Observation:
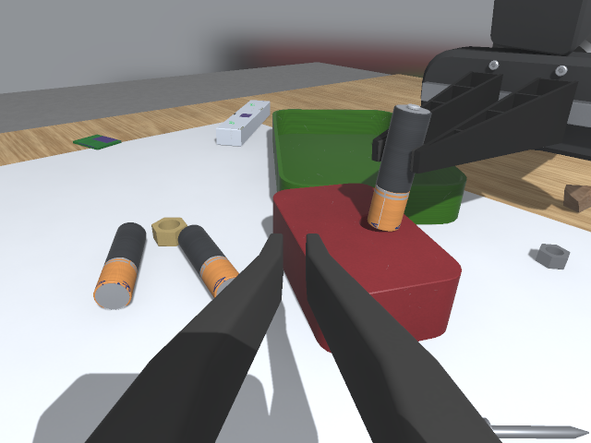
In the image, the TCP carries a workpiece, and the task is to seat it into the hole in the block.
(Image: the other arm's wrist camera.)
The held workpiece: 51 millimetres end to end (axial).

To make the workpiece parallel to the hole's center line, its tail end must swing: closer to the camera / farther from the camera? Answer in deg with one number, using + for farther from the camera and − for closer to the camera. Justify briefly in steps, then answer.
If it were straight, the workpiece would be seen about 62° from end-on
It's seen about 65° from end-on
Its tail end leans 65 - 62 = 3° farther from the camera, so its leading end points closer to the camera
So: -3

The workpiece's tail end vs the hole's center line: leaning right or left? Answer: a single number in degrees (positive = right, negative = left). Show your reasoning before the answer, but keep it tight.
Leading end at [383, 223]
50 mm back along its center line: [413, 108]
If it were straight, that would be at [400, 108]
The difference has a component of 13.2 px right
At about 2.7 px/mm, that's 13.2 / 2.7 = 4.9 mm
Its tail end leans asin(4.9 / 50) = 6° that way, so its leading end points left
So: 6
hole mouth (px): [377, 222]
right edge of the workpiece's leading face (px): [399, 227]
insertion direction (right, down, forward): [-0.03, 0.88, 0.47]
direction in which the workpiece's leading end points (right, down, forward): [-0.13, 0.88, 0.46]

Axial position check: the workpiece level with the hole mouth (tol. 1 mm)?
yes
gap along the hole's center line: 0.8 mm
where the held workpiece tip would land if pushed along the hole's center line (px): [383, 225]
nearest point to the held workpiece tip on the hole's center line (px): [377, 220]
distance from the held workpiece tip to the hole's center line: 3.4 mm
